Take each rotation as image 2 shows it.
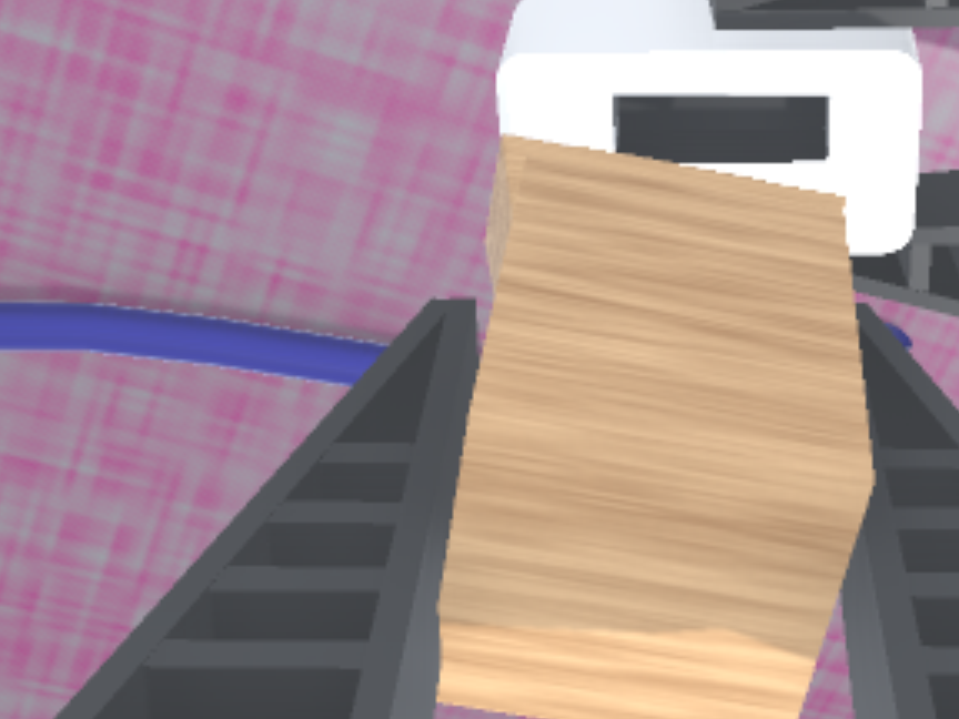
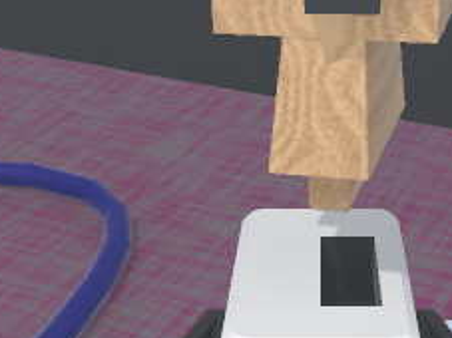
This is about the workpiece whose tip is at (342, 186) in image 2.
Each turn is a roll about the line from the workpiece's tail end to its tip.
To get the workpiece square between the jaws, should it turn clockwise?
No
